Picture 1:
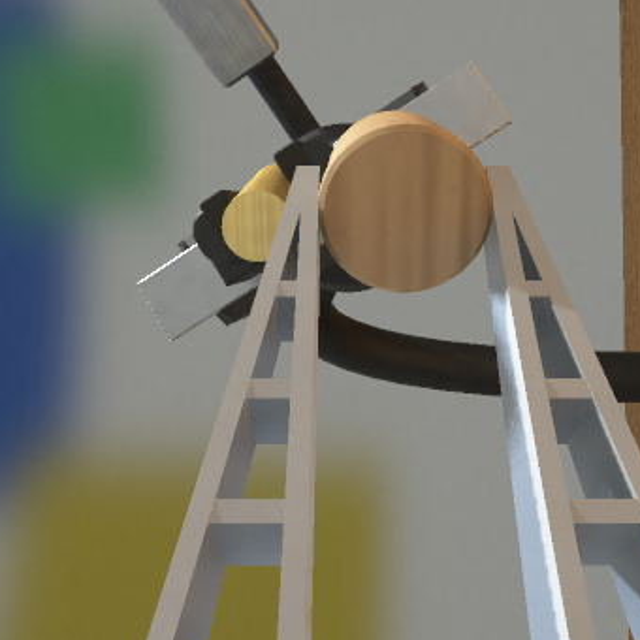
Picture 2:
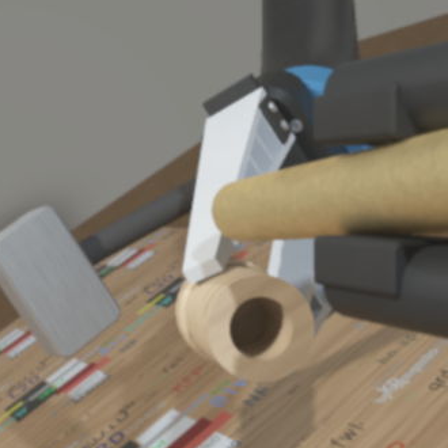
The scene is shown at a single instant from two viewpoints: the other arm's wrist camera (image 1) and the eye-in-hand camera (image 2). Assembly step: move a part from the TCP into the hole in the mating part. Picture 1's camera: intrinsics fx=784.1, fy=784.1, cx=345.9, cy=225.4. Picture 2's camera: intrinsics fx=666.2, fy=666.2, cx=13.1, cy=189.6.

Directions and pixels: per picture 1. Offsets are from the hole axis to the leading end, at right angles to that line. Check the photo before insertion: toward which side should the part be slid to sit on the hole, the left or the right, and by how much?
The right, 26.2 mm
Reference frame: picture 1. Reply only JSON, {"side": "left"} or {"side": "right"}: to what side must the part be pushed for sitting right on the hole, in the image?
{"side": "right"}
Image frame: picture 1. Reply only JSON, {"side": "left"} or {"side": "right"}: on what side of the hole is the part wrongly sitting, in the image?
{"side": "left"}
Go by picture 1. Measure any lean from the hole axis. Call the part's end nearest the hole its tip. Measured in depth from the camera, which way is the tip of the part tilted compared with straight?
Toward the camera
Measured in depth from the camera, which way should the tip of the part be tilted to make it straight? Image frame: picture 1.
Away from the camera
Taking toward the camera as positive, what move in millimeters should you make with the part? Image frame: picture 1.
10.8 mm
